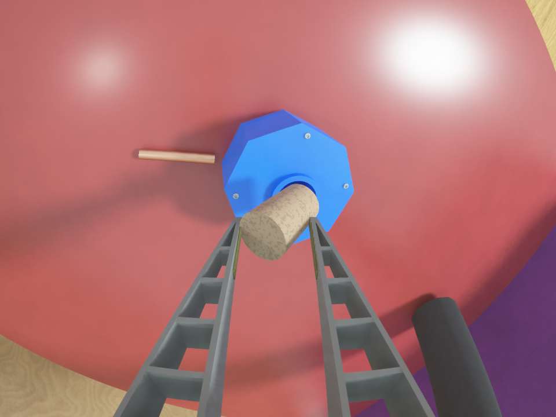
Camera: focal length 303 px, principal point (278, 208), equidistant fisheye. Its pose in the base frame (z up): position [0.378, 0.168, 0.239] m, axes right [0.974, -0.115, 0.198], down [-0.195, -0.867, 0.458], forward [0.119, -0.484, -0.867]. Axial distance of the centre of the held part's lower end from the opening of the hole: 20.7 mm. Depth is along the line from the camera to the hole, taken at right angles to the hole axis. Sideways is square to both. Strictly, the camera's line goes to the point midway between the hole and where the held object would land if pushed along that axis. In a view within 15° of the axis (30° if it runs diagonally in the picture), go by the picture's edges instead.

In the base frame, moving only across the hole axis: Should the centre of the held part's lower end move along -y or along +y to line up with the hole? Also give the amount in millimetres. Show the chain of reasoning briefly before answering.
Move right ≈ -0.9 mm, along [0.93, 0.37, 0.00]
Move farther from the camera ≈ 8.8 mm, along [0.37, -0.93, 0.00]
y: -0.9 × 0.37 + 8.8 × -0.93 = -8.5 mm
Answer: 8.5 mm -y

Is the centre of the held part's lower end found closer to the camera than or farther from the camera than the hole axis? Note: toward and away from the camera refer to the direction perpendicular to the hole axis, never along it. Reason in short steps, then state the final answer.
Leading end at (300, 203), hole at (296, 199)
Gap along the axis ≈ 20.7 mm
Pushed straight in, it lands at (292, 189)
Its miss has a component of 11.4 px closer to the camera
Scale that way ≈ 1.3 px/mm
Offset = 11.4 / 1.3 = 8.8 mm
Answer: closer

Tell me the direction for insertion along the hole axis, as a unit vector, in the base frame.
[0.00, 0.00, -1.00]

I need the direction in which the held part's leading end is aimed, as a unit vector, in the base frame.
[0.68, -0.05, -0.73]

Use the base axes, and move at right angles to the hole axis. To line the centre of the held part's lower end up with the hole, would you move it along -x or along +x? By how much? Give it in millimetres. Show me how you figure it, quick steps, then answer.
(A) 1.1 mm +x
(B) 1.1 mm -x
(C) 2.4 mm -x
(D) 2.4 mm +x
Move right ≈ -0.9 mm, along [0.93, 0.37, 0.00]
Move farther from the camera ≈ 8.8 mm, along [0.37, -0.93, 0.00]
x: -0.9 × 0.93 + 8.8 × 0.37 = 2.4 mm
Answer: D
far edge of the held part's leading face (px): (306, 221)
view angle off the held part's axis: 39°
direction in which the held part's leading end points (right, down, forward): [0.52, -0.43, 0.74]
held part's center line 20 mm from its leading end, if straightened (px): (309, 219)
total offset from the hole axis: 8.8 mm
